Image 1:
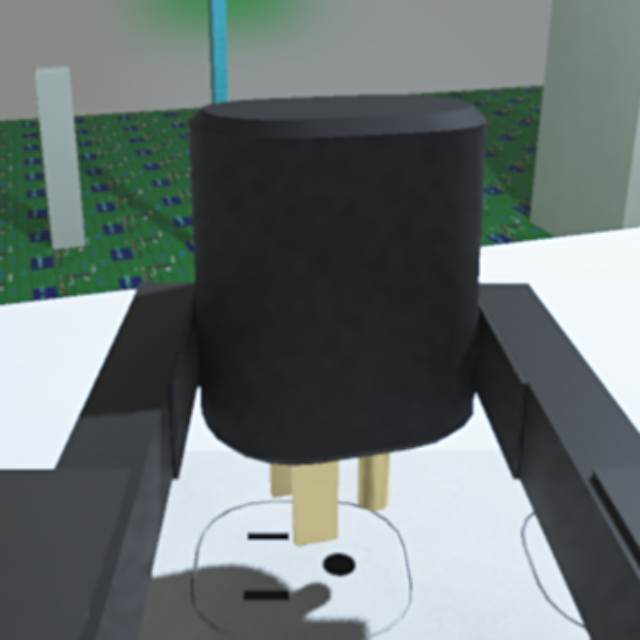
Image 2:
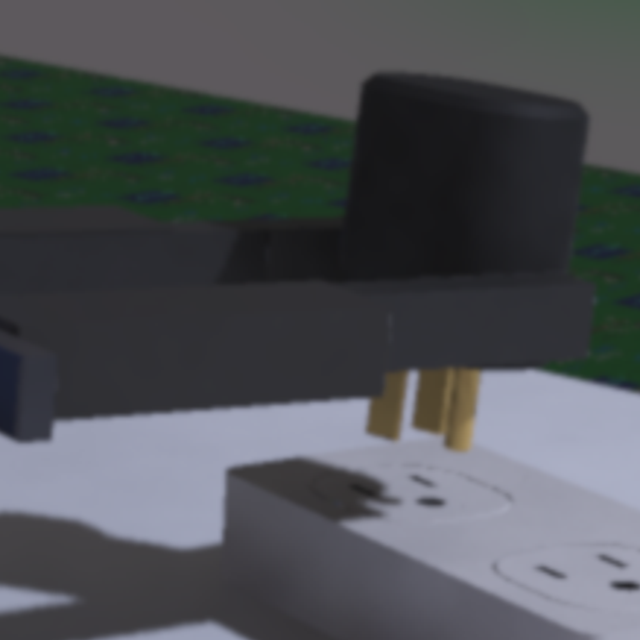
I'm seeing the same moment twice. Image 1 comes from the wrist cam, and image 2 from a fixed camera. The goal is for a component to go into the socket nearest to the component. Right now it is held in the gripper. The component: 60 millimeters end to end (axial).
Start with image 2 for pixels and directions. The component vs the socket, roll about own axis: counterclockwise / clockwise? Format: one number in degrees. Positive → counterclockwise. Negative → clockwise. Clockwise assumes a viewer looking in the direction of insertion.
16

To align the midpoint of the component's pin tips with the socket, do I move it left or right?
left

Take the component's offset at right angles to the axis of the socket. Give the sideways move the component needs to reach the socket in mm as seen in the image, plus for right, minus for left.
-2.6 mm
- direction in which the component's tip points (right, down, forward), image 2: [-0.14, 0.98, 0.13]
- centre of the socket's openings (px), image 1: [300, 564]
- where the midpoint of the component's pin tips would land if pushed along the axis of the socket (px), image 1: [334, 567]

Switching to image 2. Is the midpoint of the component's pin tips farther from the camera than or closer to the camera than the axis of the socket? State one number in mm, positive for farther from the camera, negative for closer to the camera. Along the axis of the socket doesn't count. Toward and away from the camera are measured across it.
-4.5

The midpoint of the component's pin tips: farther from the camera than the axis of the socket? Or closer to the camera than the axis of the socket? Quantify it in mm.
4.5 mm closer
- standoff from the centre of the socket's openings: 10.4 mm
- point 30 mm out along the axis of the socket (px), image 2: [420, 321]
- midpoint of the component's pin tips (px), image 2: [429, 441]
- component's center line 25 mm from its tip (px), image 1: [335, 354]
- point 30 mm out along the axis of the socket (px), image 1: [301, 394]
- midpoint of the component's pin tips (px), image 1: [335, 511]

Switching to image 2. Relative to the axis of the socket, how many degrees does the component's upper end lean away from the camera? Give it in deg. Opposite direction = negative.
4
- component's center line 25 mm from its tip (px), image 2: [448, 295]
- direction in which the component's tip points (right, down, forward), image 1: [0.01, 0.97, 0.25]
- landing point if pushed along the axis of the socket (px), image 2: [425, 501]
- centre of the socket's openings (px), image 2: [410, 493]

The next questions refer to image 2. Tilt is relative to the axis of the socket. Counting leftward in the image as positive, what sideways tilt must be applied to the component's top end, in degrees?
4°

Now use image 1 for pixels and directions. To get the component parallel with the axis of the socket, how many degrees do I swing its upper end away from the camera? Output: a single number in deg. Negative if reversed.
-6
